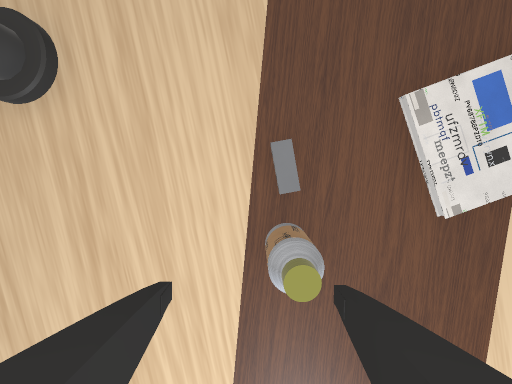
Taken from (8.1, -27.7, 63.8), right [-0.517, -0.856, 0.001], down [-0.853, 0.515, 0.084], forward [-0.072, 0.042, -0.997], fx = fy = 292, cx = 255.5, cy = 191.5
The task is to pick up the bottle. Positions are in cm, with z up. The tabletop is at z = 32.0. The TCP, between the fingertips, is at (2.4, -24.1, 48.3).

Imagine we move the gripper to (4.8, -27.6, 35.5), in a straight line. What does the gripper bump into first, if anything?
Nothing

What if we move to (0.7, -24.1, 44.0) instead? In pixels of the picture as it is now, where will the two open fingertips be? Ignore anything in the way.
(201, 284) and (329, 287)

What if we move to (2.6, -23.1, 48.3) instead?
(154, 294) and (316, 298)
